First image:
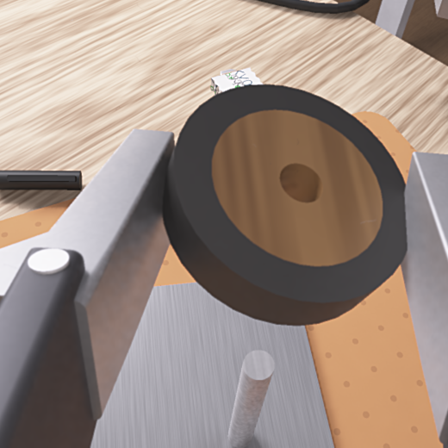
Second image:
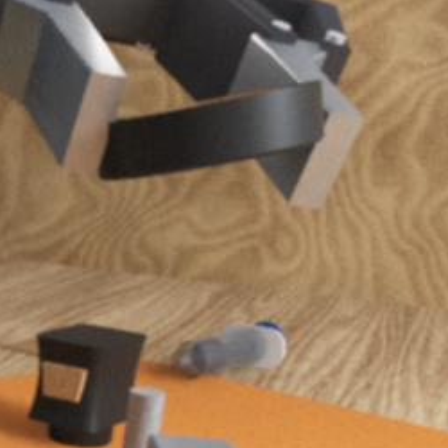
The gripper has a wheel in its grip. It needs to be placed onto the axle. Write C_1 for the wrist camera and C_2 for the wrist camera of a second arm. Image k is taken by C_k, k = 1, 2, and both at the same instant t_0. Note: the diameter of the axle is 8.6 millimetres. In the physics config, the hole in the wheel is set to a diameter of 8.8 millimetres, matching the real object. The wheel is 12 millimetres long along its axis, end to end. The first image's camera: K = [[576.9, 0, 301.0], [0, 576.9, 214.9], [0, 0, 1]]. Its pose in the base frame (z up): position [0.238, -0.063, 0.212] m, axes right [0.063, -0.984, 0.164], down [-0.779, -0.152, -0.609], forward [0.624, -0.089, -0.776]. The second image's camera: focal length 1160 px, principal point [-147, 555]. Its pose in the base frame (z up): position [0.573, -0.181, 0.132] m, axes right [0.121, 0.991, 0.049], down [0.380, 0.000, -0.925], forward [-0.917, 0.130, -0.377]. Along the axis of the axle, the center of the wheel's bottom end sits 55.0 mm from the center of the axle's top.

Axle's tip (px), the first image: [258, 364]
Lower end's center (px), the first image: [279, 214]
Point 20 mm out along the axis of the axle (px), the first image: [267, 331]
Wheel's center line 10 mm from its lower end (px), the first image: [297, 189]
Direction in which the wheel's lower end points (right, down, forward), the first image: [-0.38, 0.50, 0.78]
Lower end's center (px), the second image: [208, 160]
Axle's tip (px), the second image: [147, 391]
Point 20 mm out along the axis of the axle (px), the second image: [159, 310]
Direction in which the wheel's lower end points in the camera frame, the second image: [0.19, 0.93, 0.32]
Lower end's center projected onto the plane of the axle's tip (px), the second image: [170, 400]
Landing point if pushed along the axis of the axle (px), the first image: [252, 334]
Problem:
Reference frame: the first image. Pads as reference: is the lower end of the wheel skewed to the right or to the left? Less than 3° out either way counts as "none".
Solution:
Left
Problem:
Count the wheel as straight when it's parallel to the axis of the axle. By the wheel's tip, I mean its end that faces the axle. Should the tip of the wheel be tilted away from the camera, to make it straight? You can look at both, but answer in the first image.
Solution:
No
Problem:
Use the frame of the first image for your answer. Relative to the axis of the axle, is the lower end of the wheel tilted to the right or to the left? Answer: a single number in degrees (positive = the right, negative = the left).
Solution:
-14
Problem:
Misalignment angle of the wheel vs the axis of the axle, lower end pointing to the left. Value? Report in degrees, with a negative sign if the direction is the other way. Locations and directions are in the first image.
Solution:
14
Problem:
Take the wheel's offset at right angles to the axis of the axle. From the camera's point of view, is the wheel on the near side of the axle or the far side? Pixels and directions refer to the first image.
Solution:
The far side.
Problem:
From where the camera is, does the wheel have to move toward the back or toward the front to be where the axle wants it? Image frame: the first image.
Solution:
front
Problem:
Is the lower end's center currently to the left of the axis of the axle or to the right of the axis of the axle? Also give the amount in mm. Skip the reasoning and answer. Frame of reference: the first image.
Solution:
Left, 3.6 mm
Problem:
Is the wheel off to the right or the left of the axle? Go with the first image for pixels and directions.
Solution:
It's off to the left.
